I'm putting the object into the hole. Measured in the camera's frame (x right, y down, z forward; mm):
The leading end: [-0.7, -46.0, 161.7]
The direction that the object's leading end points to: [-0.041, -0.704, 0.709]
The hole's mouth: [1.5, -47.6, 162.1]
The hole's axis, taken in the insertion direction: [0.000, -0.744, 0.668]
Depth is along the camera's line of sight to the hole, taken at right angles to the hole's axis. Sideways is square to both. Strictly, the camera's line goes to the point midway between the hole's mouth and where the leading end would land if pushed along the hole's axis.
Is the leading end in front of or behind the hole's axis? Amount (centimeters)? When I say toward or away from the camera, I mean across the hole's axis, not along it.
behind, 0.08 cm
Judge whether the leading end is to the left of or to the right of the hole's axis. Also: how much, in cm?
left, 0.23 cm
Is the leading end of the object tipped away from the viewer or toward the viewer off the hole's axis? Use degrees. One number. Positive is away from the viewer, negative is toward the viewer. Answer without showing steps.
+3
